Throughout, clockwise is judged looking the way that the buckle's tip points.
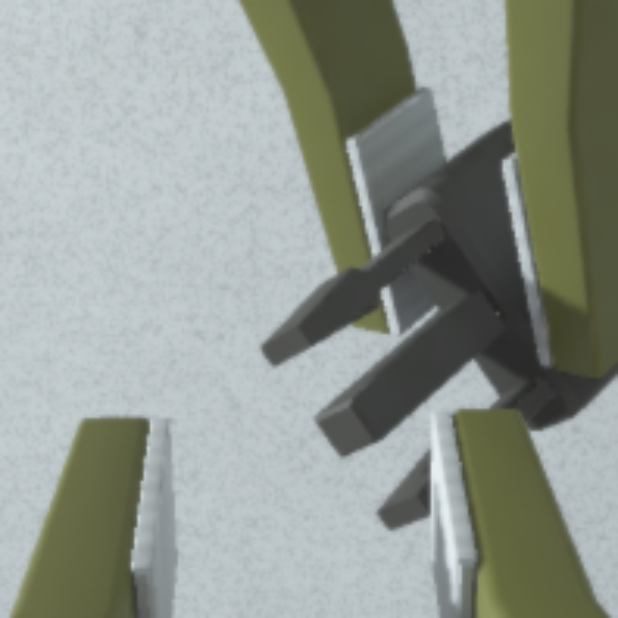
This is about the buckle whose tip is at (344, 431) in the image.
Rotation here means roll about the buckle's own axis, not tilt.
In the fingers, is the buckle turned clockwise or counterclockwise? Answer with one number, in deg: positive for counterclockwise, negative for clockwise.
-31

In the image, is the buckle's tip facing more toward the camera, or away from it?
Toward

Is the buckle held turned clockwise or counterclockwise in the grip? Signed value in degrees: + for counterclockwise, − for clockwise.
-31
